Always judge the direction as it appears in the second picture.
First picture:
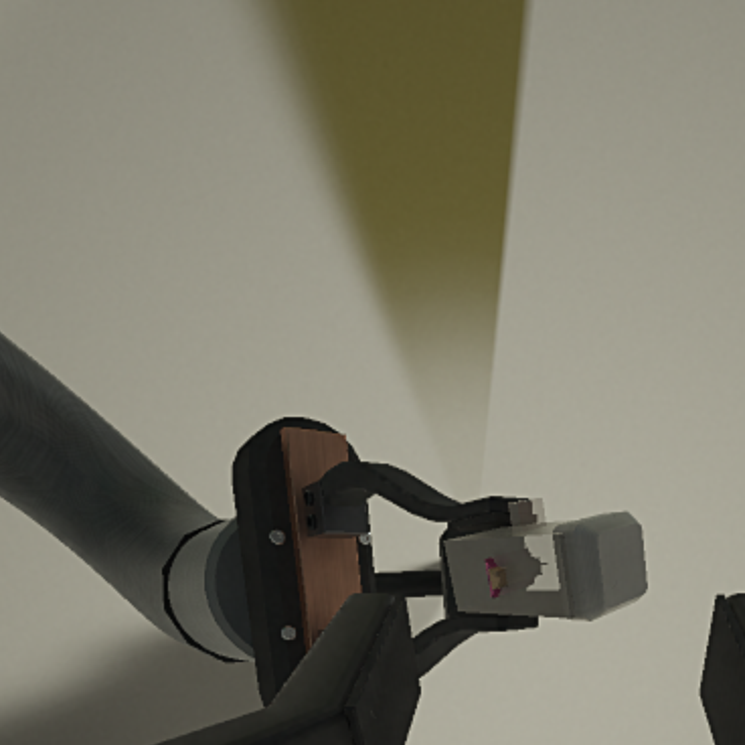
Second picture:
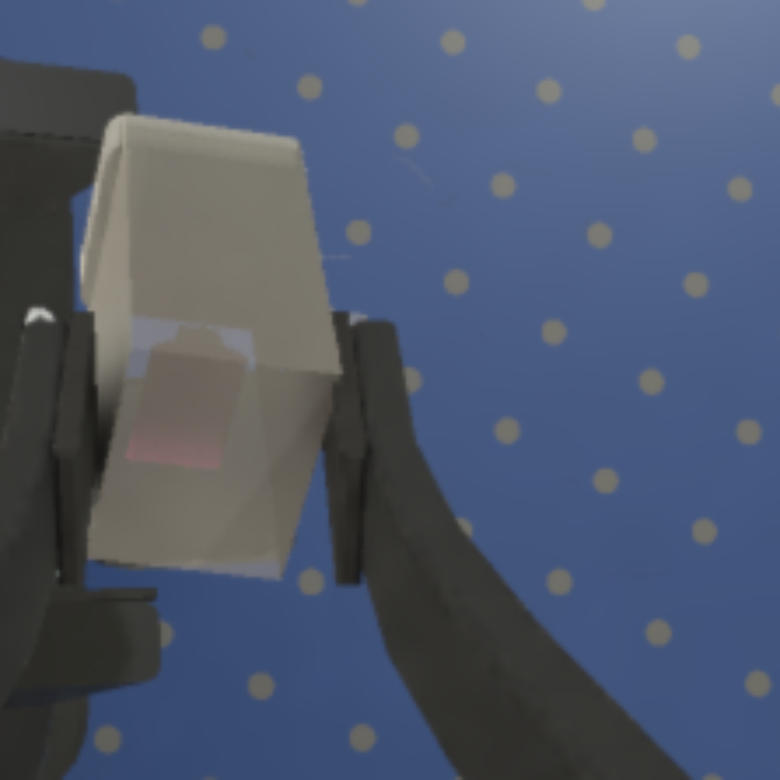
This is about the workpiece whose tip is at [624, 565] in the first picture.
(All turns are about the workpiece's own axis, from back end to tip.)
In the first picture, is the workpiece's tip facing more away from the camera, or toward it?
Toward
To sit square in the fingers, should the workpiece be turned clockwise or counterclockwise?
Counterclockwise
